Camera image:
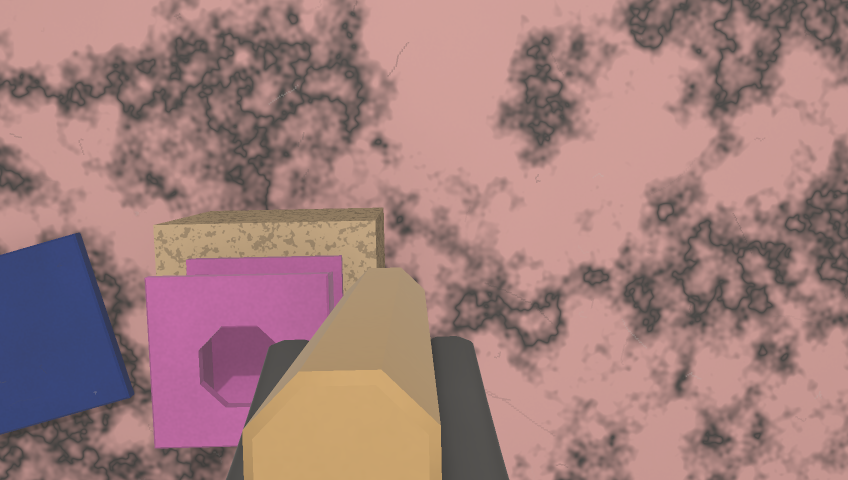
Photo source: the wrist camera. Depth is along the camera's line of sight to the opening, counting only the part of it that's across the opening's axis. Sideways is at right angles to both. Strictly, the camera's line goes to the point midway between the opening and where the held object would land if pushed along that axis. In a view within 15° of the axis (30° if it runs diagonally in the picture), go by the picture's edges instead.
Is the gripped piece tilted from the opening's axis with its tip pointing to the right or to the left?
right
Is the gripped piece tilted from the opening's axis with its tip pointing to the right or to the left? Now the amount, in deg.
right, 2°
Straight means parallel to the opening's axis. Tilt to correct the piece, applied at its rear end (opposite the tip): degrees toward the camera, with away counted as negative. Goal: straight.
-3°
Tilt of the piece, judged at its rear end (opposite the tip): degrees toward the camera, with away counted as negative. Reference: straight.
3°
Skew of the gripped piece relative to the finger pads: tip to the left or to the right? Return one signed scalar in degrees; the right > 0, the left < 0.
0
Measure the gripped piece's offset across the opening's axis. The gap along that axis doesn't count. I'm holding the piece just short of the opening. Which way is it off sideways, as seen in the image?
Right.
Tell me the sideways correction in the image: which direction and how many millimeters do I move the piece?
Left, 18.7 mm
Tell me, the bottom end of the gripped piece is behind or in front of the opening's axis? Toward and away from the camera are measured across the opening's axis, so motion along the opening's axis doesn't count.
in front
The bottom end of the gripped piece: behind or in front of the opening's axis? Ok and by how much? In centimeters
in front, 2.53 cm
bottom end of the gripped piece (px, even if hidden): [386, 306]
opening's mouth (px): [241, 366]
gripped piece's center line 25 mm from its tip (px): [380, 327]
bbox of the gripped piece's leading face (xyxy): [351, 272, 420, 339]
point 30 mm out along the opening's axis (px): [197, 418]
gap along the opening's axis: 0.26 cm
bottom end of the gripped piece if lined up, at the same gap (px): [238, 370]
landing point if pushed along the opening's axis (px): [386, 303]
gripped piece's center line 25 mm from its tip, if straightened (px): [380, 335]
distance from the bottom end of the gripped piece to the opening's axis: 3.15 cm
